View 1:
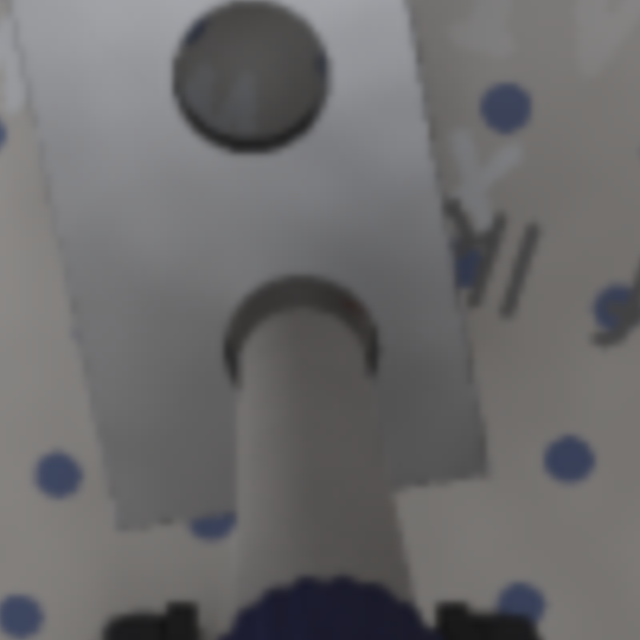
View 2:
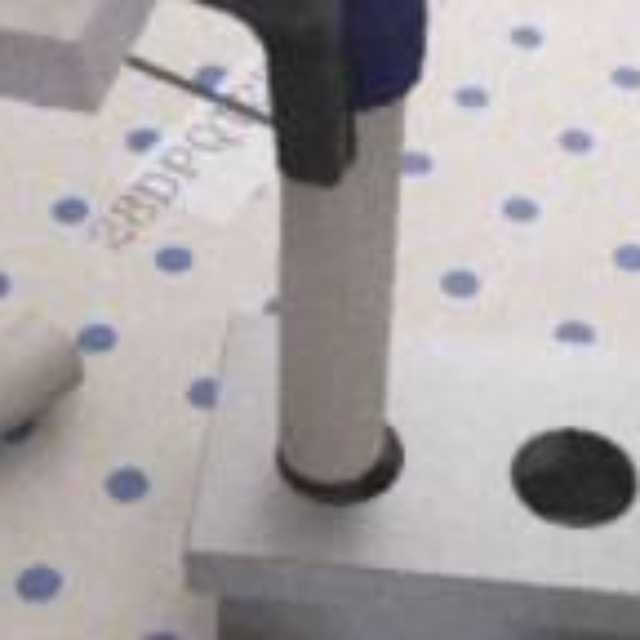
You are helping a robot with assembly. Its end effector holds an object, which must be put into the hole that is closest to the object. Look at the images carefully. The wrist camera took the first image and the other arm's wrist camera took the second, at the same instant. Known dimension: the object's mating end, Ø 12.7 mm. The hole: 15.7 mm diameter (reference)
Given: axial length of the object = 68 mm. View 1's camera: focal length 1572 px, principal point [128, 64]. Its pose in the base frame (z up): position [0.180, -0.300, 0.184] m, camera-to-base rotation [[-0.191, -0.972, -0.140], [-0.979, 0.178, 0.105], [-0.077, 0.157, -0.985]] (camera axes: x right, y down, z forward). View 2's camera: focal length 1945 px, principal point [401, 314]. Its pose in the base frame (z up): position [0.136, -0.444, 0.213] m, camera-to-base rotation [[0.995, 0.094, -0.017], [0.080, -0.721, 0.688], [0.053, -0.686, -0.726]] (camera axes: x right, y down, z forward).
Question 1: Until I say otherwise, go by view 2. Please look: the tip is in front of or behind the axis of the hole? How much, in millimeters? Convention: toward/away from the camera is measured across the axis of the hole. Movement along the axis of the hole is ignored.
0 mm
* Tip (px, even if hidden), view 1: [302, 365]
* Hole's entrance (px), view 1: [301, 349]
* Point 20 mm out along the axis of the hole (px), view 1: [308, 425]
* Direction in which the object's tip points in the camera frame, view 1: [0.08, -0.16, 0.98]
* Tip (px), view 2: [330, 445]
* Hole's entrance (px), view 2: [339, 454]
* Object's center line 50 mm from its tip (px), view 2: [341, 131]
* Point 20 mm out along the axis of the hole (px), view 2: [345, 342]
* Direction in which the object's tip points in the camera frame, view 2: [-0.05, 0.69, 0.72]
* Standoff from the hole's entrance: 1 mm
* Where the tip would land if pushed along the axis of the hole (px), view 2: [330, 452]
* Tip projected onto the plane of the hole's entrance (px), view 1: [302, 360]
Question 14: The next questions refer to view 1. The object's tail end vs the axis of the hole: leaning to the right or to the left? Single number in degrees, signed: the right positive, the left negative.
0
